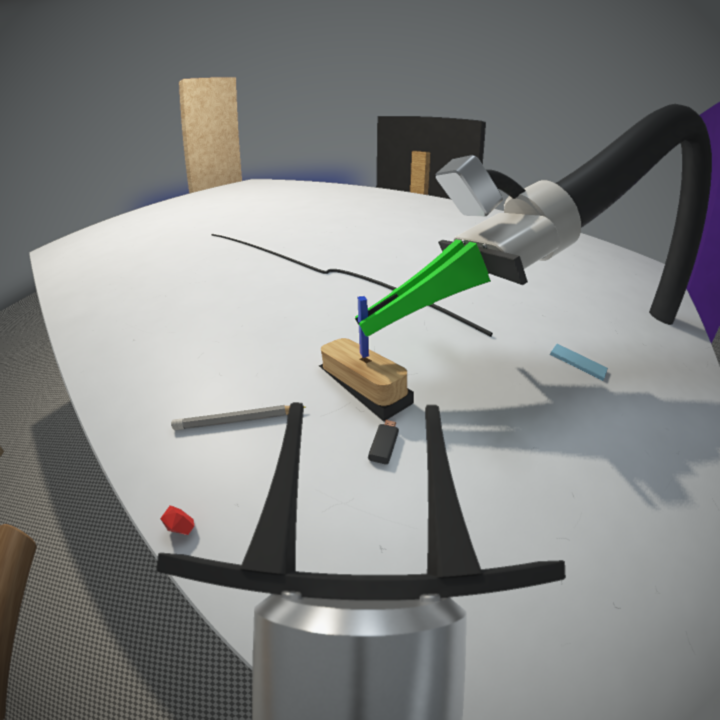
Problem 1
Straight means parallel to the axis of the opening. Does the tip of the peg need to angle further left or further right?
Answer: Further right
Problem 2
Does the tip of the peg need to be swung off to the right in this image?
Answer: Yes.
